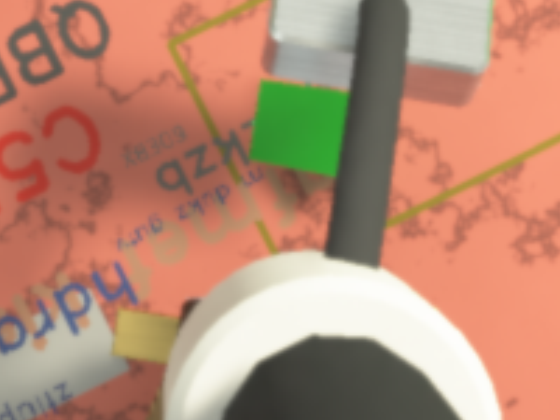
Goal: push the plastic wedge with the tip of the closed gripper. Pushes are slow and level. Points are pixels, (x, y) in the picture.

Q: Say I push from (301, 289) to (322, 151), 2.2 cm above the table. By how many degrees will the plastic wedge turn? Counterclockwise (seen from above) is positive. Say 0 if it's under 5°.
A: 0
